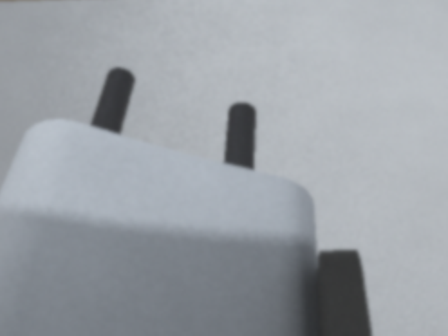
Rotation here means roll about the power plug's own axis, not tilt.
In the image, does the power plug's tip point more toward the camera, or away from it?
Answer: away

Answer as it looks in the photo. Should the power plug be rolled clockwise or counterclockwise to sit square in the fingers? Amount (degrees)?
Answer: 18 deg counterclockwise
